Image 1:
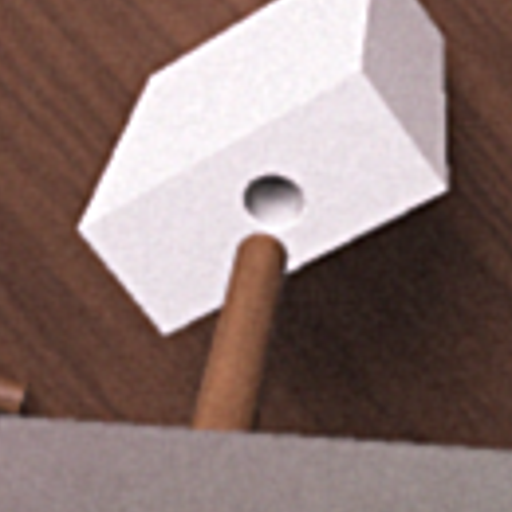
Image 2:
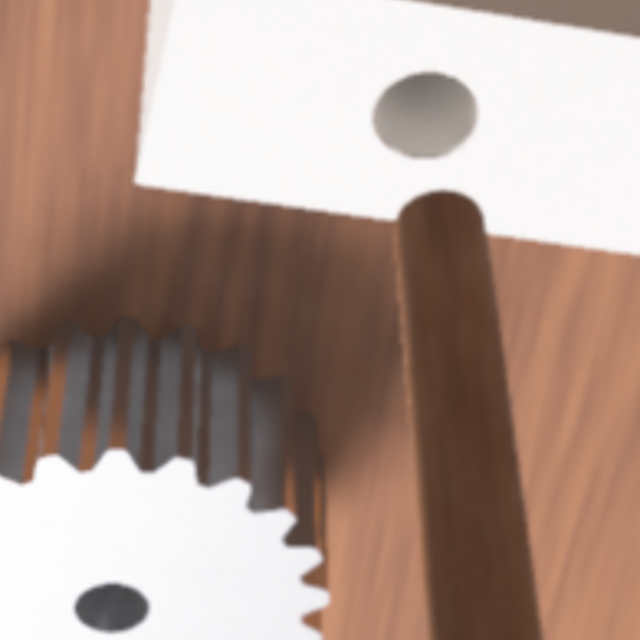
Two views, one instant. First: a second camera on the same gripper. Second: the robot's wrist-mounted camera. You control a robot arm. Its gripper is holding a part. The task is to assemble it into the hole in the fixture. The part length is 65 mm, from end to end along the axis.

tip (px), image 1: (262,255)
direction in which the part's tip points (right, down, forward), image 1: [0.17, -0.39, 0.91]
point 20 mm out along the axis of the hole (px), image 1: (255,288)
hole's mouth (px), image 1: (274,202)
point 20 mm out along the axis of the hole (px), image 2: (446,293)
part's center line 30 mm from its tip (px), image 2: (475,554)

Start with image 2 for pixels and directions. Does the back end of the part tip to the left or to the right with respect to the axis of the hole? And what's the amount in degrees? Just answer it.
right, 0.1°

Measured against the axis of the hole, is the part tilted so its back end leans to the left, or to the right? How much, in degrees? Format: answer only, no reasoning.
right, 0.1°
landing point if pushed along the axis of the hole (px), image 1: (273,202)
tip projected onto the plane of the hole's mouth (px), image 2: (428,115)
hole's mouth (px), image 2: (427,115)
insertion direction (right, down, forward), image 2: [-0.10, -0.53, 0.84]
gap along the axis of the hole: 12.8 mm
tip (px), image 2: (439,224)
